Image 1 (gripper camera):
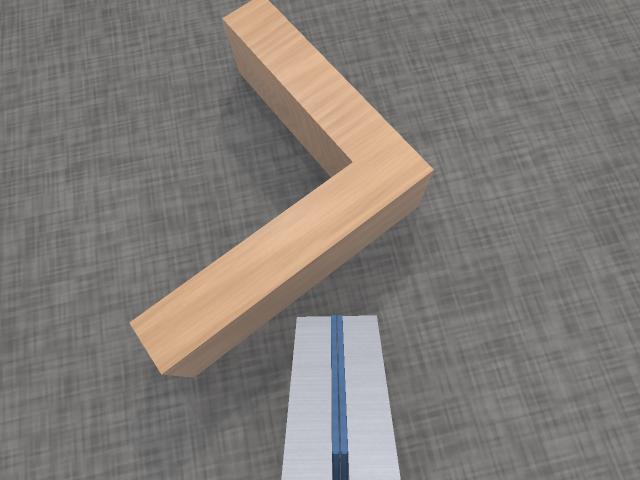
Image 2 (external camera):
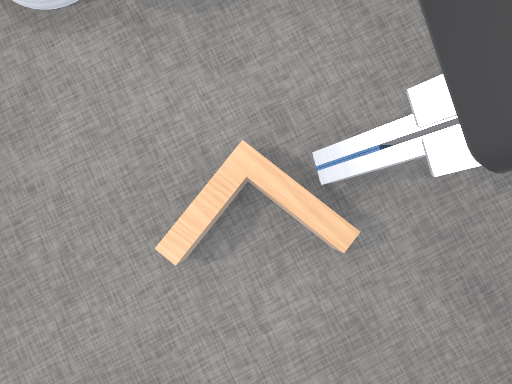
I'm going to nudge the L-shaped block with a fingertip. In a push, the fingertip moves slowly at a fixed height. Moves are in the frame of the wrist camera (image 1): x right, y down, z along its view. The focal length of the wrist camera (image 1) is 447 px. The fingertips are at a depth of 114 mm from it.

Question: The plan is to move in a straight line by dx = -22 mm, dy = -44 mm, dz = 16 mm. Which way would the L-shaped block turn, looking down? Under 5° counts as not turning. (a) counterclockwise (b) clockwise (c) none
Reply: b

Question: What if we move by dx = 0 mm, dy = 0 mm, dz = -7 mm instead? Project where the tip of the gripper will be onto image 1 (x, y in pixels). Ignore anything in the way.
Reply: (338, 354)

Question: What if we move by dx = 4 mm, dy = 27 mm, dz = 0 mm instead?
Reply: (354, 453)

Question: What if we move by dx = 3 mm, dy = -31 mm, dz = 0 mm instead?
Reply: (350, 225)
